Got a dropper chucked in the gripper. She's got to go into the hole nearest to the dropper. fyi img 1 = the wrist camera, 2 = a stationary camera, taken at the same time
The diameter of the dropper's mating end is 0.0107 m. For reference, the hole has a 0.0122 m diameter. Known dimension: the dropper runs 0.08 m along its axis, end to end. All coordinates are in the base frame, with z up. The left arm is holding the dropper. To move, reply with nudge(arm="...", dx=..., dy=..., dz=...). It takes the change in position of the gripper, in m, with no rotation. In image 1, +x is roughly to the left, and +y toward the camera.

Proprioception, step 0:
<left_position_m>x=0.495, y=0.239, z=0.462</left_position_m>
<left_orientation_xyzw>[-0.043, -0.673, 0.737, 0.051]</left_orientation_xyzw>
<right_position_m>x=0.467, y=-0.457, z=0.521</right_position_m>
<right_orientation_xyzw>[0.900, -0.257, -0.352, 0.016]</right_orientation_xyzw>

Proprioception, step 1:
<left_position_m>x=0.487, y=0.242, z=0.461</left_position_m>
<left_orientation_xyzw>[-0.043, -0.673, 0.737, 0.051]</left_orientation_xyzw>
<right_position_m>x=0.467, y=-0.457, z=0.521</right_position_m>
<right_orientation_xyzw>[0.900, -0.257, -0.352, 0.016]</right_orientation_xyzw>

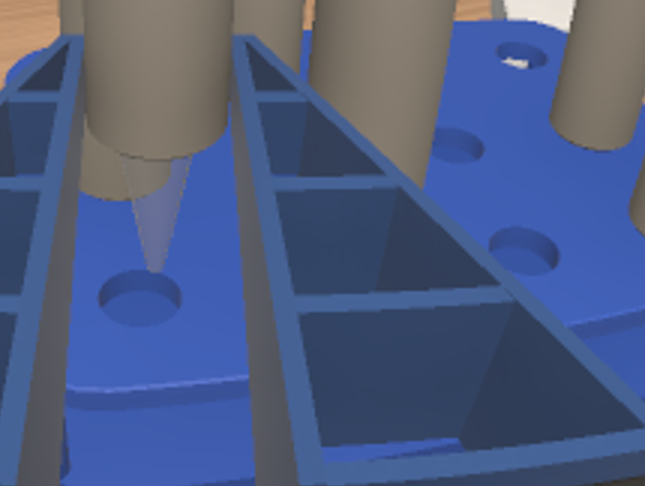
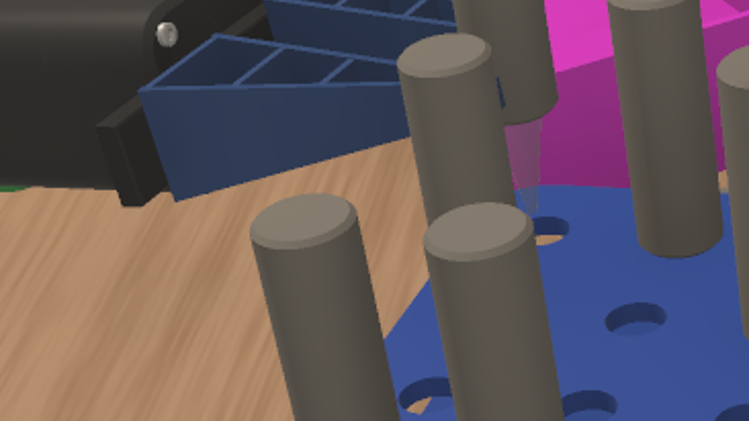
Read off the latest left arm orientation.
[-0.043, -0.673, 0.737, 0.051]
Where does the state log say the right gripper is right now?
x=0.467, y=-0.457, z=0.521
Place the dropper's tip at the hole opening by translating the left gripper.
nudge(arm="left", dx=0.002, dy=0.000, dz=-0.006)
